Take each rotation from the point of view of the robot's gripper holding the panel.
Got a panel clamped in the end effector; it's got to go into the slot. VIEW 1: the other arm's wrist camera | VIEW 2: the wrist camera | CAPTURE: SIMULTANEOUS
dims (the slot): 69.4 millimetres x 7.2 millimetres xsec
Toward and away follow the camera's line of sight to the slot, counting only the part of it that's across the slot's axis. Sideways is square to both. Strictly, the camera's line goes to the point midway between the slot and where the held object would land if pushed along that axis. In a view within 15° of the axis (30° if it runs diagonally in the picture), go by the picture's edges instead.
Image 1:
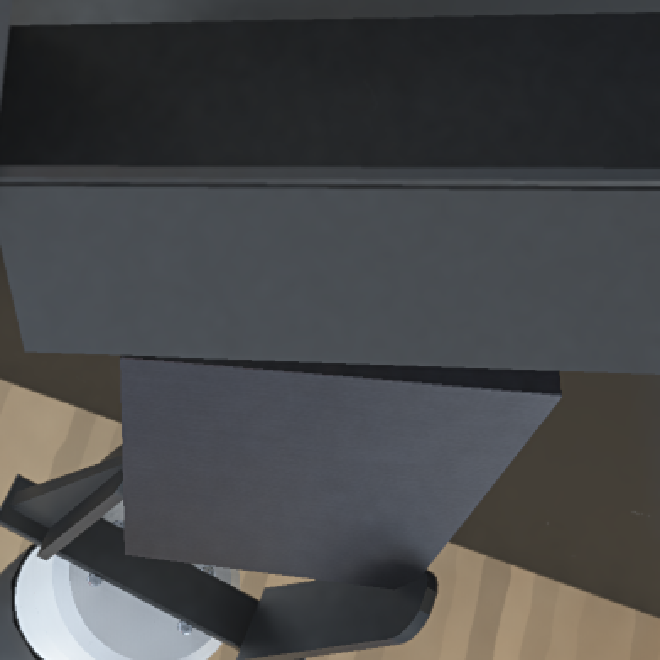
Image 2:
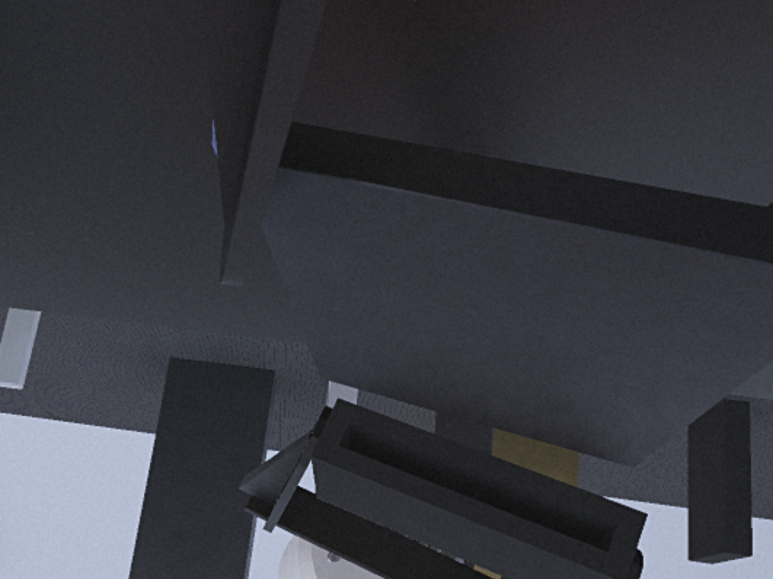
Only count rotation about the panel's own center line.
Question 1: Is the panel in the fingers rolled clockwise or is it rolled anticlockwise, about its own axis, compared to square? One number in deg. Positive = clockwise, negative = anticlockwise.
15
